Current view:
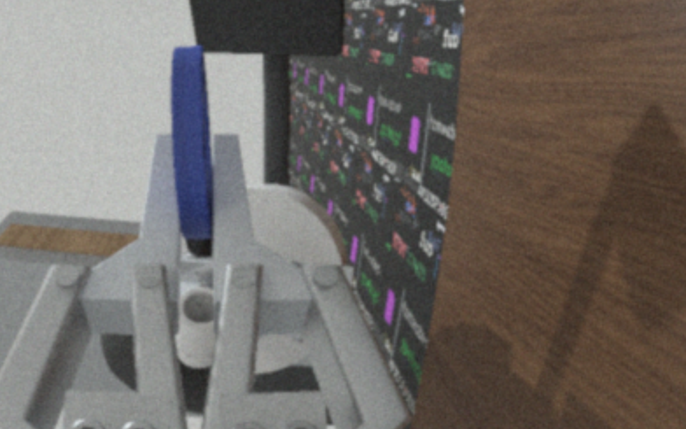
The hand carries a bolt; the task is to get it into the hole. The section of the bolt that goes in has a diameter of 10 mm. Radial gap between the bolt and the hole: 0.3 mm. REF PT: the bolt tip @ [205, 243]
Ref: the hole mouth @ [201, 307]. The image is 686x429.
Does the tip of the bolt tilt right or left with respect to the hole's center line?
right
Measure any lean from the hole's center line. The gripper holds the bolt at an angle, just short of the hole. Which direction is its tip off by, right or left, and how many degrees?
Right, 5.3 degrees
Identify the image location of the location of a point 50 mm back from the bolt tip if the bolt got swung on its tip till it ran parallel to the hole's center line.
[212, 95]
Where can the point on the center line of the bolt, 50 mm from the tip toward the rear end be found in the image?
[189, 95]
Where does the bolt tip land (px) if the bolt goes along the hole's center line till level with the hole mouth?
[202, 292]
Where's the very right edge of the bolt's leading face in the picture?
[223, 243]
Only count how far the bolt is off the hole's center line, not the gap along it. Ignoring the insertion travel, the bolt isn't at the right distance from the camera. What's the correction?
Bring it closer to the camera.
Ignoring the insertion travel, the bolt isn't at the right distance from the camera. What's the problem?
It's too far from the camera.
